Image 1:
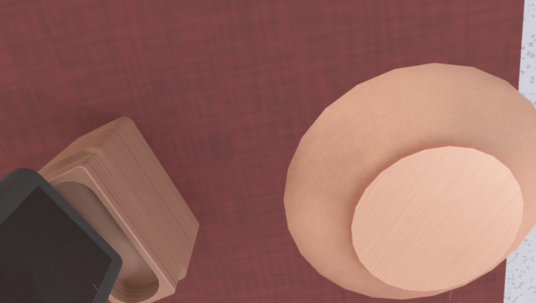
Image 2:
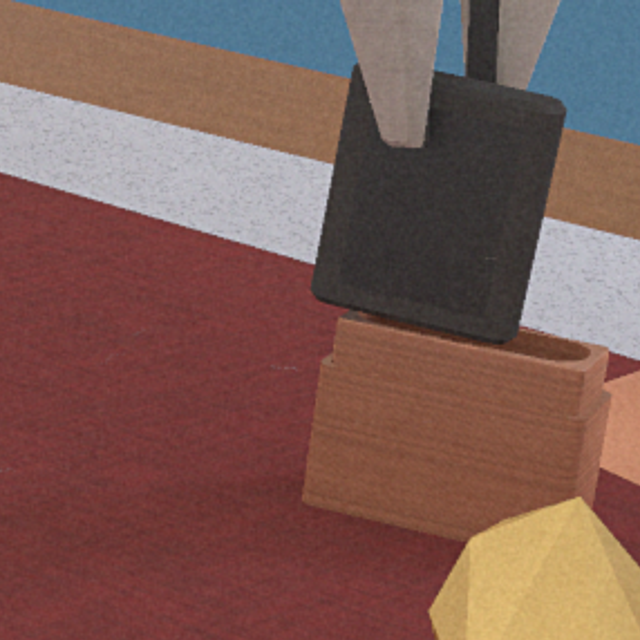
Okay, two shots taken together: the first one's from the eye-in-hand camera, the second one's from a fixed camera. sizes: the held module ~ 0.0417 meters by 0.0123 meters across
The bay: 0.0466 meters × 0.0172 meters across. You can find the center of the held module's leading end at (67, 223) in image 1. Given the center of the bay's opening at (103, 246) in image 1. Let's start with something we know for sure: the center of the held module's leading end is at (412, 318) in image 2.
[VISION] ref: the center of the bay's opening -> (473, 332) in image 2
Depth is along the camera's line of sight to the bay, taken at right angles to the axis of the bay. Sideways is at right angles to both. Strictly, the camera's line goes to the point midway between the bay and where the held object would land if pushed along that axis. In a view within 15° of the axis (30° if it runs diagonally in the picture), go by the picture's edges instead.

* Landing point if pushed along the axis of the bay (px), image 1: (69, 221)
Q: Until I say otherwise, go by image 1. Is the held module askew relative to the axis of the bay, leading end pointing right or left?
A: Left
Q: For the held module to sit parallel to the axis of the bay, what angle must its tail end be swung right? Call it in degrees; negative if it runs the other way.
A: -2.8
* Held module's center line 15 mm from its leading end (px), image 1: (43, 258)
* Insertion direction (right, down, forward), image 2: [-0.11, 0.92, 0.37]
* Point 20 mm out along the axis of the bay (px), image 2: (489, 233)
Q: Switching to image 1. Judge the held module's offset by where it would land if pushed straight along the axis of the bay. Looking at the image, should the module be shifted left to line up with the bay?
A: No
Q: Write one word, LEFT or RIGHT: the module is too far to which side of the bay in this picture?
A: LEFT
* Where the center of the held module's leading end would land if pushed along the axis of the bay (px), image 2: (411, 324)
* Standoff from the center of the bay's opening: 1.2 mm
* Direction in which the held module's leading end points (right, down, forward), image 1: [-0.03, -0.43, 0.90]
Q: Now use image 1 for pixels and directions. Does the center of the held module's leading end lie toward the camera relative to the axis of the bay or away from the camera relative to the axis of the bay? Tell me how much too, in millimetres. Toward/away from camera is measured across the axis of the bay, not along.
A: 2.1 mm toward
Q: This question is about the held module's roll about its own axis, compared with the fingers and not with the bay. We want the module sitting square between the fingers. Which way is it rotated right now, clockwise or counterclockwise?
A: Right now it's rotated counterclockwise, by 30.5°.
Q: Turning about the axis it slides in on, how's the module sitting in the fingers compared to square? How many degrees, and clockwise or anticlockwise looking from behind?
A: 30.5 degrees anticlockwise
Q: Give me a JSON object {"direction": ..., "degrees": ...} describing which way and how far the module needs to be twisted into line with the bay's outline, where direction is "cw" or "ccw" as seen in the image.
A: {"direction": "cw", "degrees": 5.1}
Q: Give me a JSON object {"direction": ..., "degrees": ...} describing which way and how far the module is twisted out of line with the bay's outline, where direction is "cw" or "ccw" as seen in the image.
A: {"direction": "ccw", "degrees": 5.1}
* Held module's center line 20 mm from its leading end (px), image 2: (432, 220)
